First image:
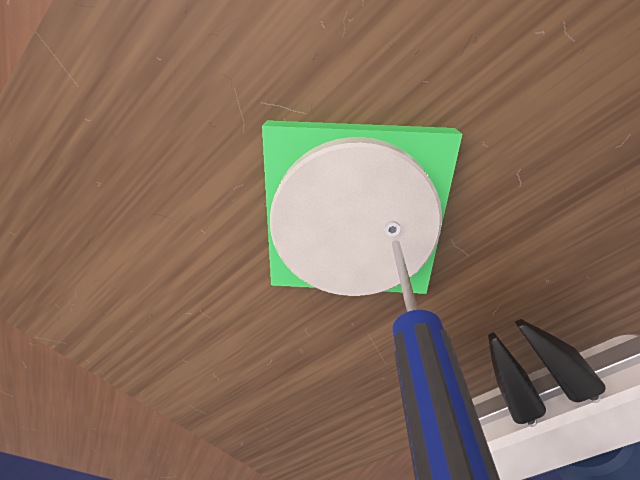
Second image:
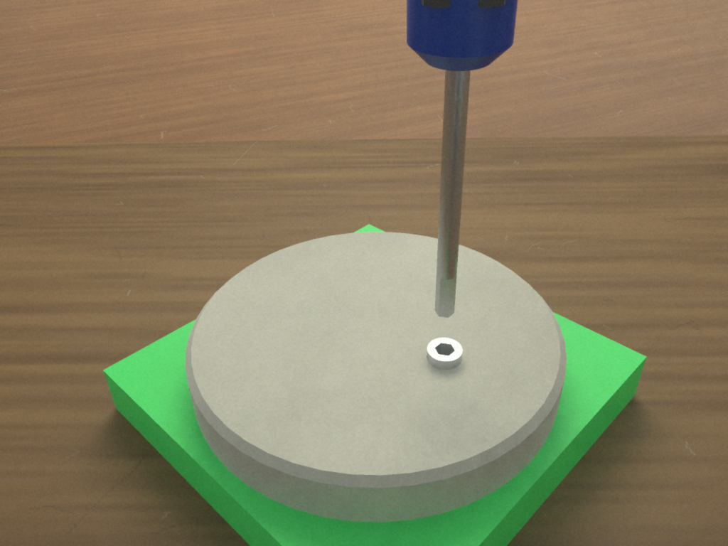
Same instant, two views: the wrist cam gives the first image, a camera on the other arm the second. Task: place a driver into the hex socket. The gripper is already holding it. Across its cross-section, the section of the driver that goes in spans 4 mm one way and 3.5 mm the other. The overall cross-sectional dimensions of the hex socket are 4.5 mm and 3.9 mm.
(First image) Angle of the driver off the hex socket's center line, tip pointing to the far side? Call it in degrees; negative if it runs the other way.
-1
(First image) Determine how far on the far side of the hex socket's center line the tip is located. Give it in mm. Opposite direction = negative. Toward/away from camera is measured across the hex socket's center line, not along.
1.4
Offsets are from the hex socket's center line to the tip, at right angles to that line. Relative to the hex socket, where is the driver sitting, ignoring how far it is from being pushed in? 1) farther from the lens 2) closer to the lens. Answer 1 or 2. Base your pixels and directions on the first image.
1
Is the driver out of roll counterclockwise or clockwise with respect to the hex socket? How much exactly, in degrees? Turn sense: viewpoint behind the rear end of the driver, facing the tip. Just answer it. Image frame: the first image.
1° counterclockwise
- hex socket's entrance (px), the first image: (392, 229)
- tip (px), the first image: (395, 243)
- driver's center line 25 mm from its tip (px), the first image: (403, 274)
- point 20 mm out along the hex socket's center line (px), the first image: (397, 250)
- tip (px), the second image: (444, 312)
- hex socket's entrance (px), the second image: (444, 349)
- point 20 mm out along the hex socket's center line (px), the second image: (450, 274)
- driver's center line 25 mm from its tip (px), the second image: (450, 207)
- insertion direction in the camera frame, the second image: [0.02, 0.82, 0.57]
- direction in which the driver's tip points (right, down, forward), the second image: [0.03, 0.81, 0.59]
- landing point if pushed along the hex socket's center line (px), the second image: (441, 352)
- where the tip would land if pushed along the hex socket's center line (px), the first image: (392, 232)
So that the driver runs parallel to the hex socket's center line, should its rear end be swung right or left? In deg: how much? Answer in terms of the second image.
0°
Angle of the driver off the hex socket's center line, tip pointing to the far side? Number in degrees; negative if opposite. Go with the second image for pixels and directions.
1
